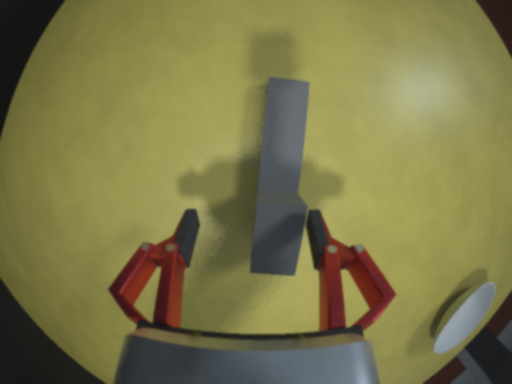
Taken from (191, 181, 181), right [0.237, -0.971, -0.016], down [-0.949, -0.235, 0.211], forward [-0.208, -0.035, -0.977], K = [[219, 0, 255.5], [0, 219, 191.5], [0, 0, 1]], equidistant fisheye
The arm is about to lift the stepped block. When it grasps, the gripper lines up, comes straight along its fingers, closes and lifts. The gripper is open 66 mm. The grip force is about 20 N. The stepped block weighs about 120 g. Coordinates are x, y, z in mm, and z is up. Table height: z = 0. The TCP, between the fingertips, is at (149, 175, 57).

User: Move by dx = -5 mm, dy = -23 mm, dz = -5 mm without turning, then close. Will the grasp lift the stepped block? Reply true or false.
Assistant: true

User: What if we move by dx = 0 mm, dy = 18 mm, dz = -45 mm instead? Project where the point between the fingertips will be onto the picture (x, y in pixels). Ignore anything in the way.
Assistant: (232, 194)

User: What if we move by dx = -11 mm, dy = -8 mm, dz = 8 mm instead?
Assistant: (260, 242)

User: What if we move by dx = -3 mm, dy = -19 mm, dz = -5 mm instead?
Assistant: (280, 226)

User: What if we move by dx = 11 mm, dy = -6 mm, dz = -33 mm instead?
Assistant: (265, 192)
